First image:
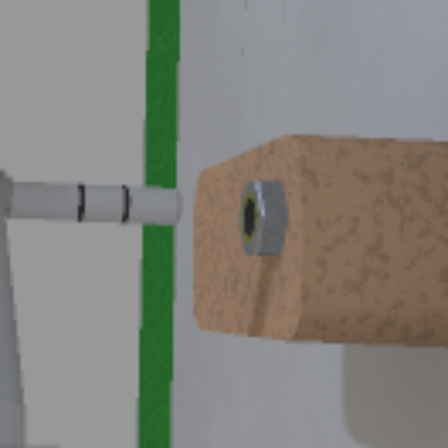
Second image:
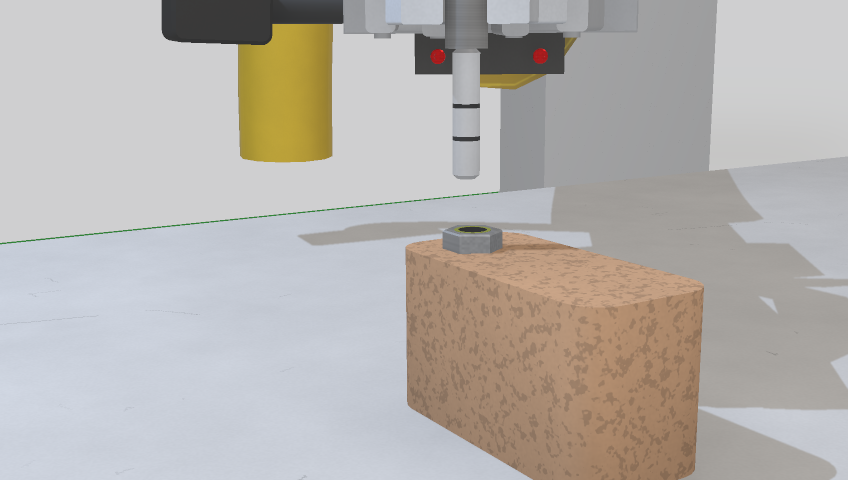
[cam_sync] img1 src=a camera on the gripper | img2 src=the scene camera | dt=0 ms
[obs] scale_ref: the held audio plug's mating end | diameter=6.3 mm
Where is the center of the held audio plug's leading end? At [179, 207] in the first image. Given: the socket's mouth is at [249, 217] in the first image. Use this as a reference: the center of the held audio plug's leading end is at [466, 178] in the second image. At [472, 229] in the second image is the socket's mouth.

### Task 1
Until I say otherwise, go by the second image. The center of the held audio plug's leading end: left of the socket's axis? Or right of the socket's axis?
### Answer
Left

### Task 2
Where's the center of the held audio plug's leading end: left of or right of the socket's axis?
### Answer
Left
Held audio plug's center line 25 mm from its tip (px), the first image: [32, 200]
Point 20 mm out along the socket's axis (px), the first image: [132, 212]
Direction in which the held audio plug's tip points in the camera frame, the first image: [1.00, 0.04, 0.02]
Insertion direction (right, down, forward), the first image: [1.00, 0.04, 0.02]
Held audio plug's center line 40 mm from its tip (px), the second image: [466, 3]
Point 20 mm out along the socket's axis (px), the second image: [472, 145]
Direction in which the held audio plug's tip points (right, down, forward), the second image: [0.01, 0.98, 0.20]
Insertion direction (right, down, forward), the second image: [0.01, 0.98, 0.20]
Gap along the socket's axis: 1.23 cm
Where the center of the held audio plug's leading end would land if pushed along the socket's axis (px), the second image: [466, 229]
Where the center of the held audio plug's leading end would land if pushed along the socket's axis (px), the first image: [251, 210]
